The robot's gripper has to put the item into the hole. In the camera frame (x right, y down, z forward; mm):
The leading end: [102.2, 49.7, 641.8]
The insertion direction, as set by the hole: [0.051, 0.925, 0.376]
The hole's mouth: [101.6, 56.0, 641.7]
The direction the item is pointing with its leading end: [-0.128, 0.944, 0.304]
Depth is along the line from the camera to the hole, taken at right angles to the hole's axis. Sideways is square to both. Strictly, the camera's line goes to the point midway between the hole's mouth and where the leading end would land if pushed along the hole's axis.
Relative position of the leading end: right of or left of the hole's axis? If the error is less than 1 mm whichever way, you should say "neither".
neither

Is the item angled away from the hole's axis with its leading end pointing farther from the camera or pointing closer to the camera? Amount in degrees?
closer, 6°

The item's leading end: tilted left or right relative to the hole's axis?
left

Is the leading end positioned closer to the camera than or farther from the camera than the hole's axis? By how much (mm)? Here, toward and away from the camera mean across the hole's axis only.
farther, 3 mm
